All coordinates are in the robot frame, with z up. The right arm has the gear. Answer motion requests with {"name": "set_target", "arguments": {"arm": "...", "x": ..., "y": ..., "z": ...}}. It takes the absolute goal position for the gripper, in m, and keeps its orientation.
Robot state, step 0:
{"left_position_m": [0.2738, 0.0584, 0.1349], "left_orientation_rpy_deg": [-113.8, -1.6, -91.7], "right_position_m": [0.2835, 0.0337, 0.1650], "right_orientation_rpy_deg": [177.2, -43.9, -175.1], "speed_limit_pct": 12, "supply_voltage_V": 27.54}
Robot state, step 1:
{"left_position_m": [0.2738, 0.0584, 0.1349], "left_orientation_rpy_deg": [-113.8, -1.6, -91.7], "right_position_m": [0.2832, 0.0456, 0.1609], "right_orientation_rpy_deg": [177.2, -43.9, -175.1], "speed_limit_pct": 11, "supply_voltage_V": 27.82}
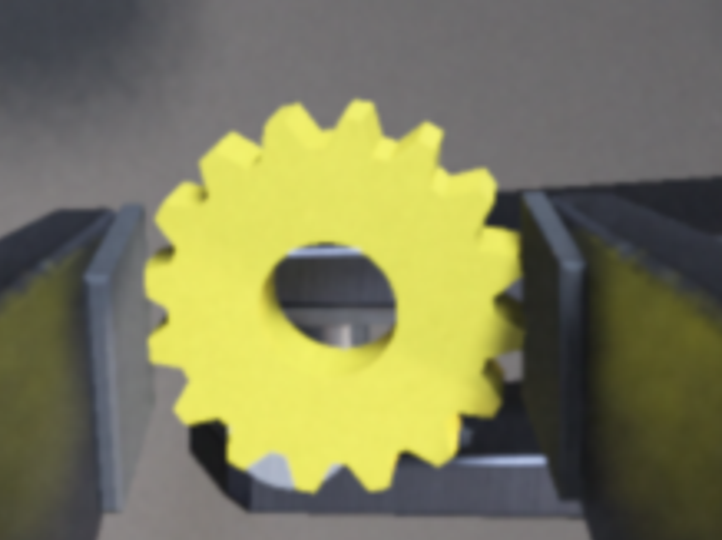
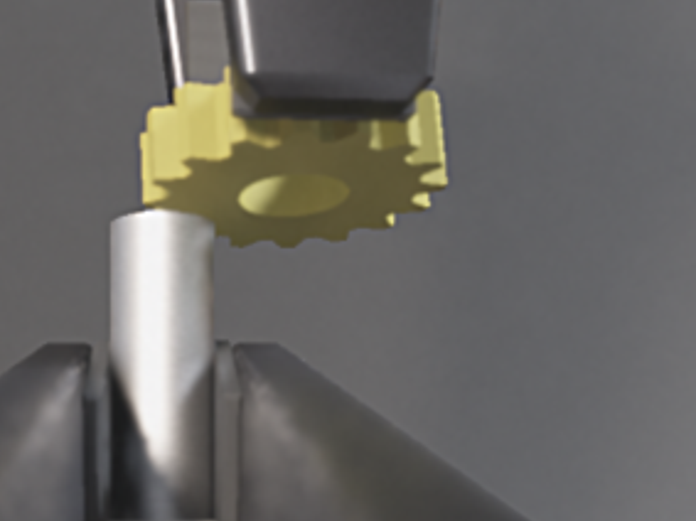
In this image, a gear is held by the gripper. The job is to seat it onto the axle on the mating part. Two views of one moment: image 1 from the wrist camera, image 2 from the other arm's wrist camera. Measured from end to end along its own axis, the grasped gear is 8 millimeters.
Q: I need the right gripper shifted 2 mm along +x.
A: {"name": "set_target", "arguments": {"arm": "right", "x": 0.2852, "y": 0.0456, "z": 0.1609}}
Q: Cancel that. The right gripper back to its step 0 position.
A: {"name": "set_target", "arguments": {"arm": "right", "x": 0.2835, "y": 0.0337, "z": 0.1650}}
